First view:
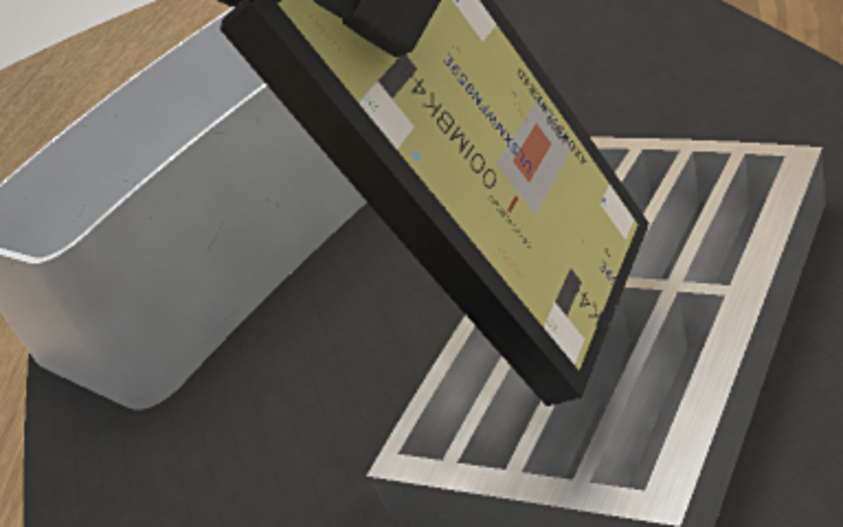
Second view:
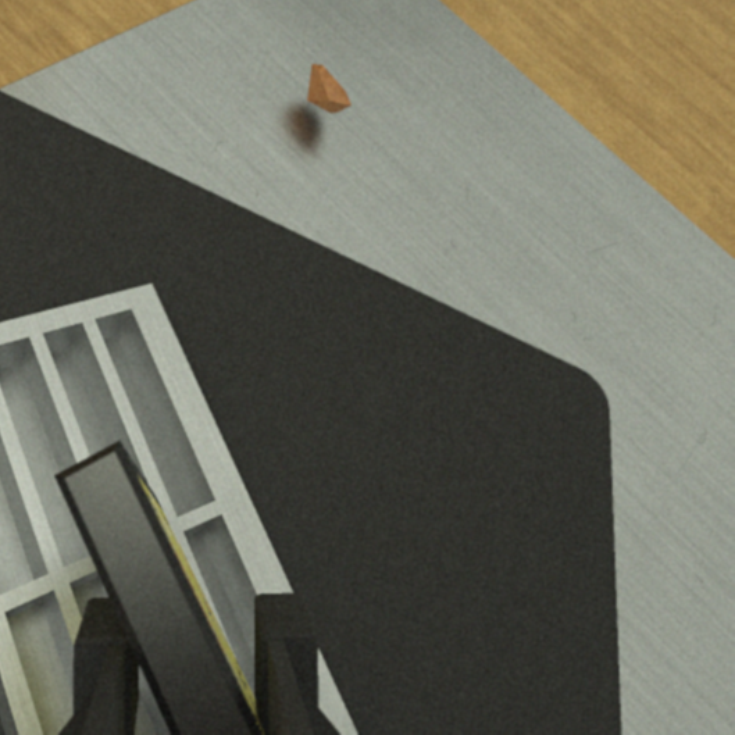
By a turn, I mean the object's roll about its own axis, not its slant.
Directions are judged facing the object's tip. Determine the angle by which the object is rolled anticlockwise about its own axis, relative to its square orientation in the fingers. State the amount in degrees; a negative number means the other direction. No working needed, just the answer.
-27.7
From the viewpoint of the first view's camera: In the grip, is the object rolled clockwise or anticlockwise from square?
Anticlockwise
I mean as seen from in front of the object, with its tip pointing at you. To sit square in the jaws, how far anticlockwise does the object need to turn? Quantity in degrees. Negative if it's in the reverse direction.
27.7
